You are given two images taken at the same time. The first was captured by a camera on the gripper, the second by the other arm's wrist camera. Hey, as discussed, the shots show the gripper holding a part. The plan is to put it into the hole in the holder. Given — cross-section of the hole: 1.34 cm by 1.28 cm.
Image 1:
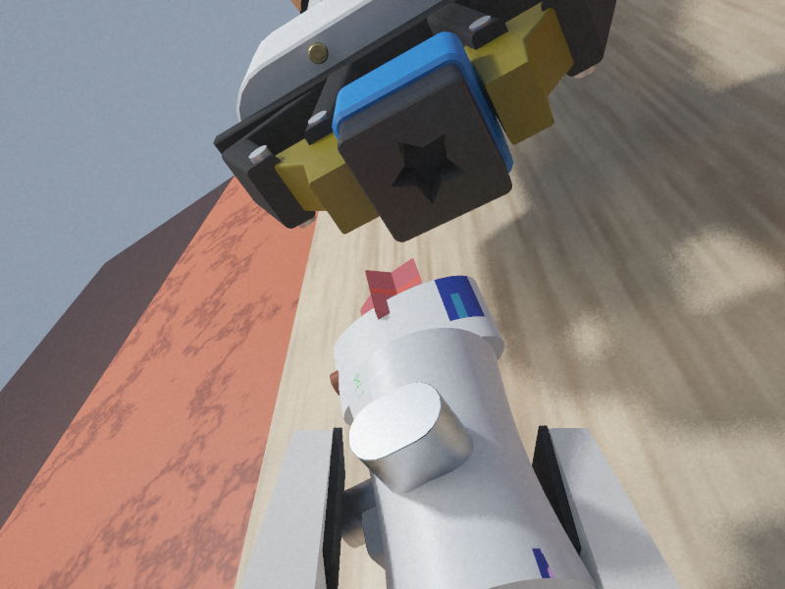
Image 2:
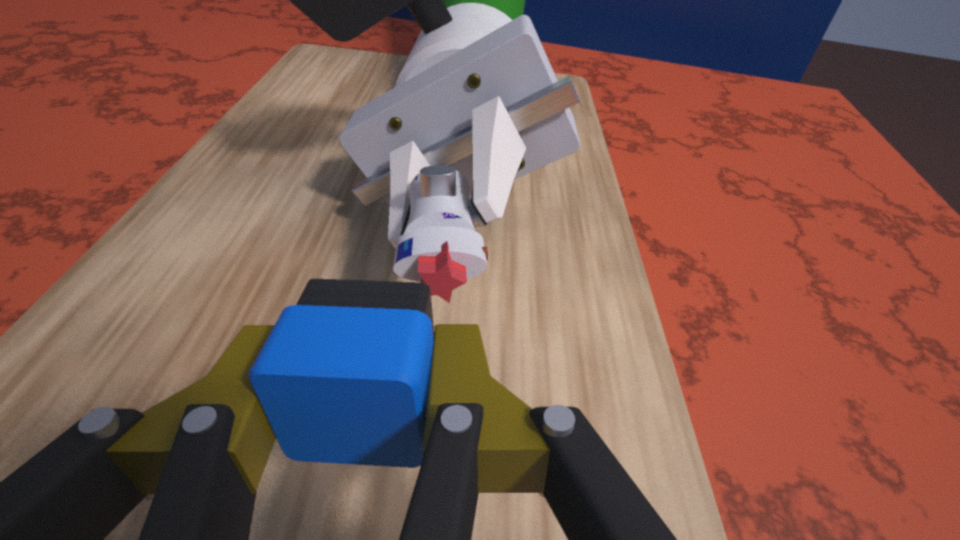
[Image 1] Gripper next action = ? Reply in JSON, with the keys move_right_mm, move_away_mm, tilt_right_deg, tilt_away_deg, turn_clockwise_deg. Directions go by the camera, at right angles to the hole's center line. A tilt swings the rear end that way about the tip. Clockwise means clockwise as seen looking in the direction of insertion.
{"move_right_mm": 6.4, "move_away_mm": -10.5, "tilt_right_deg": -9, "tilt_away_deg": -2, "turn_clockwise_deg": 0}
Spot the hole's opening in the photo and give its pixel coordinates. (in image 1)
(426, 168)
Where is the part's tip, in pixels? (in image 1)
(395, 289)
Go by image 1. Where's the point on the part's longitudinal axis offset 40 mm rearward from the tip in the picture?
(458, 502)
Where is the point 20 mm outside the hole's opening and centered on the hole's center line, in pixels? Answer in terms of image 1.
(433, 226)
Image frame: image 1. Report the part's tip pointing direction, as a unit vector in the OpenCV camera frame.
[-0.17, -0.61, 0.78]
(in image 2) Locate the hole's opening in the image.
(376, 322)
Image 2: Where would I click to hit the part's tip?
(440, 284)
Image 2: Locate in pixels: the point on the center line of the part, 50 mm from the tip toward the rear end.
(439, 198)
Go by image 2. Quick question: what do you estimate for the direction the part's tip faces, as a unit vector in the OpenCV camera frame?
[0.07, 0.54, -0.84]
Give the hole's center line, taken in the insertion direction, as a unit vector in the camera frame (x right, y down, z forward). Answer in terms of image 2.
[-0.06, 0.62, -0.78]
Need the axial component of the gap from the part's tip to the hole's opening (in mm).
21 mm
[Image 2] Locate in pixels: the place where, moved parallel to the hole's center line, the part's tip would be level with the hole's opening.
(428, 347)
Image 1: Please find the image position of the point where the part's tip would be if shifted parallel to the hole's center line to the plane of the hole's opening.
(394, 223)
